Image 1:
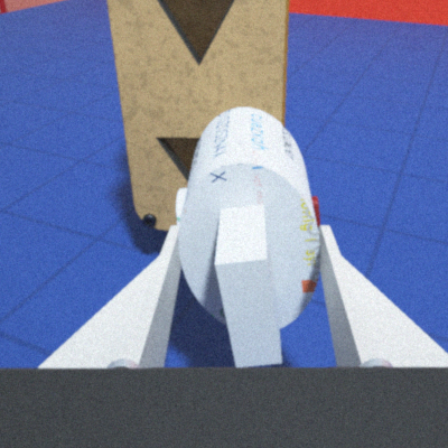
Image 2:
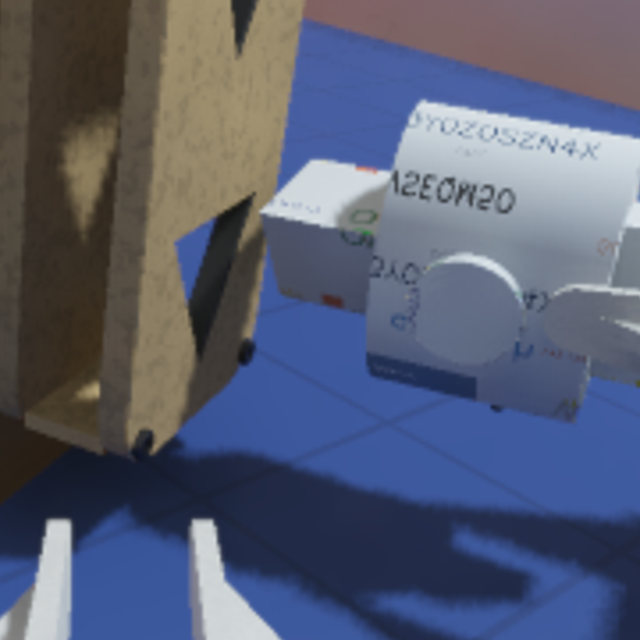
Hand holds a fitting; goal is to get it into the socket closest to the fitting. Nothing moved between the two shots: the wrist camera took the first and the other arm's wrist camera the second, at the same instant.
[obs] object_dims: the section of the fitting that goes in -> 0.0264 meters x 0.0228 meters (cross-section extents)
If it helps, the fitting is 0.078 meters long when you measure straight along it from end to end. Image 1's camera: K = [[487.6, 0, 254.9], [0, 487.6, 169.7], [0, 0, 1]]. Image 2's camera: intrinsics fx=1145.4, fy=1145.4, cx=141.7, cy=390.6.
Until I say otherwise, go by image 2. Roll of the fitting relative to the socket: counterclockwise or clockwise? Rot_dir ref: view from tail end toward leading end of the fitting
counterclockwise
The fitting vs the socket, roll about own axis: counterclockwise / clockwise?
counterclockwise
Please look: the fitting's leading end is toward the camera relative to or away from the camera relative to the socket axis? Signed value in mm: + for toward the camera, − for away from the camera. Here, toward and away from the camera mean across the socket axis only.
-14.0
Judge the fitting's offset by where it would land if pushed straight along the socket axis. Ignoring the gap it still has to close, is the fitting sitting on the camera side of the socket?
No
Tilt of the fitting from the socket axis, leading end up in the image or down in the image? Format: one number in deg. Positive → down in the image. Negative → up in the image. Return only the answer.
2
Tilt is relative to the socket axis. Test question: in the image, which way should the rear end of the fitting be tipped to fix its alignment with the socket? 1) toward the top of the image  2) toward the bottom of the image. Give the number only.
2
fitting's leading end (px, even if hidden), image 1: [250, 157]
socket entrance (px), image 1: [203, 162]
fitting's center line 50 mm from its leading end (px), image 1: [250, 238]
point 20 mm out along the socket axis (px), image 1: [197, 190]
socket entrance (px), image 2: [211, 267]
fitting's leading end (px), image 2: [283, 222]
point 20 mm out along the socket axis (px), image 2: [318, 297]
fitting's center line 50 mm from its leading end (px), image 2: [564, 280]
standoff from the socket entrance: 6.0 mm
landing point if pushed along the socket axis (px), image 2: [253, 214]
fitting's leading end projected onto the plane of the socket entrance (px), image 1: [250, 149]
